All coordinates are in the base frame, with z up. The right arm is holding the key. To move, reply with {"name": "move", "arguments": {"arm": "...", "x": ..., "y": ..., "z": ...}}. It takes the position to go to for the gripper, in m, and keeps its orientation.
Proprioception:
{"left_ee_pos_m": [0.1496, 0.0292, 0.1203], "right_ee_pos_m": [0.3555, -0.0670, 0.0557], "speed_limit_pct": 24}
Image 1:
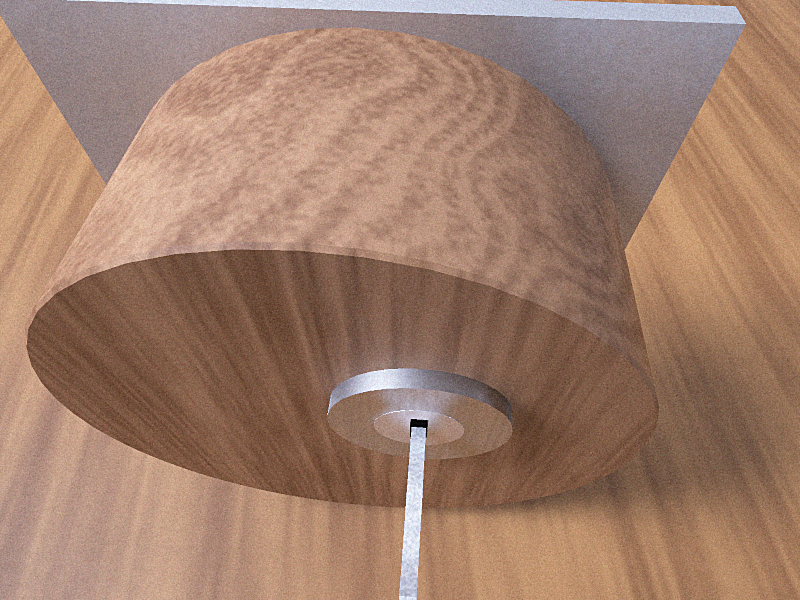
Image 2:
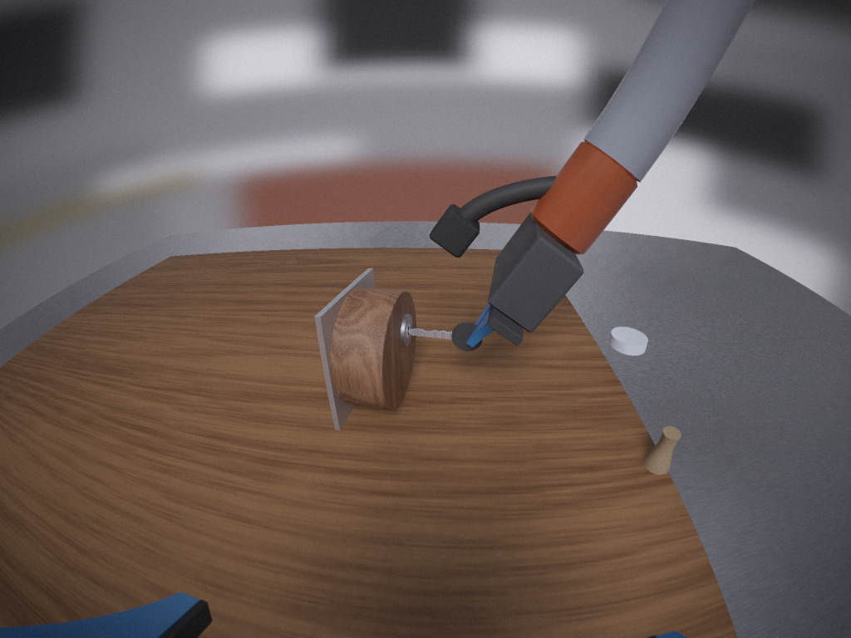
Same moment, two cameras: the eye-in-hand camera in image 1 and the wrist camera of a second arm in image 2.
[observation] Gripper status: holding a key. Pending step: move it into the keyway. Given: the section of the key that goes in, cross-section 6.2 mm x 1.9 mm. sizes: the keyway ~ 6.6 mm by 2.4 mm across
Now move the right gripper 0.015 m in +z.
{"name": "move", "arguments": {"arm": "right", "x": 0.3555, "y": -0.0670, "z": 0.0707}}
